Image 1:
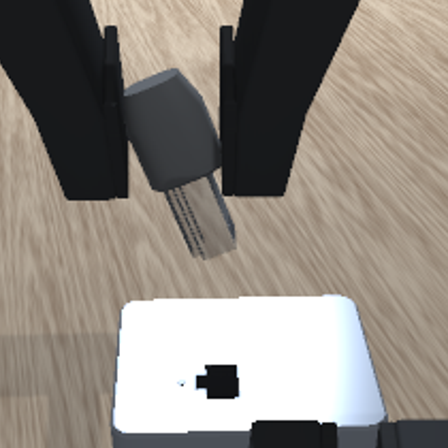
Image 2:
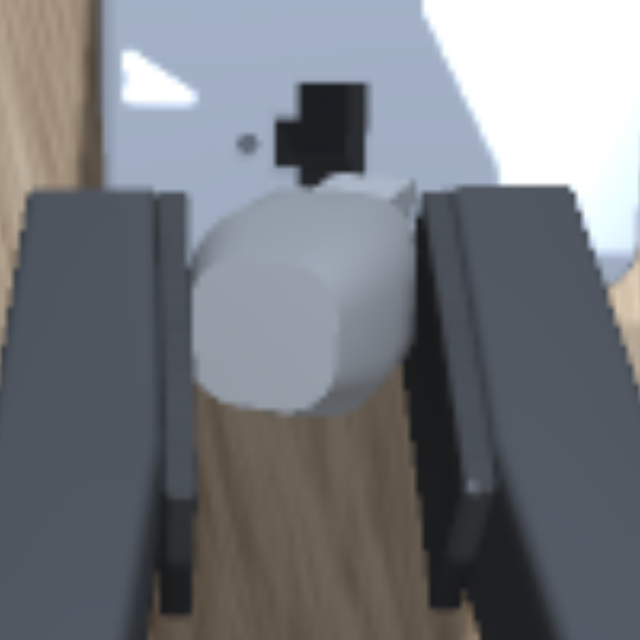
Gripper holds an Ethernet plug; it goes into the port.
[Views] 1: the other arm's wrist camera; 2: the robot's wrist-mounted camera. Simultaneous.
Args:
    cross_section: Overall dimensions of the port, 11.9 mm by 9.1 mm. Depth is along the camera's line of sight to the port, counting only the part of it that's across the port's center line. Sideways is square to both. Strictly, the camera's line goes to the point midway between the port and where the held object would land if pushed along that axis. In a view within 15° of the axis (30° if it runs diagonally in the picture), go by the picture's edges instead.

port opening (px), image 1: x=222, y=381
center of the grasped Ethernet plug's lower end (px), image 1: x=220, y=244
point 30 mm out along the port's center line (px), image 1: x=220, y=256
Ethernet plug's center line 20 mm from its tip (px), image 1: x=178, y=147
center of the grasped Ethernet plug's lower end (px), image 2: x=374, y=244
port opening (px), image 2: x=331, y=142
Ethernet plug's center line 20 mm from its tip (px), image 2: x=311, y=295
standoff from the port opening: 32.2 mm
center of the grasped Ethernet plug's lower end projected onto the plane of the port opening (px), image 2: x=331, y=135
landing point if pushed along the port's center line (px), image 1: x=221, y=379

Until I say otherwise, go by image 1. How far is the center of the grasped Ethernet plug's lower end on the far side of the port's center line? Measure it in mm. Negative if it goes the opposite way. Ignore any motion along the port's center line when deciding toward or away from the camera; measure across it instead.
0.7

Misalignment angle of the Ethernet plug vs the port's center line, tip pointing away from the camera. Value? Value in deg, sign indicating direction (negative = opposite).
-8

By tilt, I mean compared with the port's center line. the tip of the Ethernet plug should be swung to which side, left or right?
left

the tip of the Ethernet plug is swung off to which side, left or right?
right

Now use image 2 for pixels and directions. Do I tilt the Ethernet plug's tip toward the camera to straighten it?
Yes.
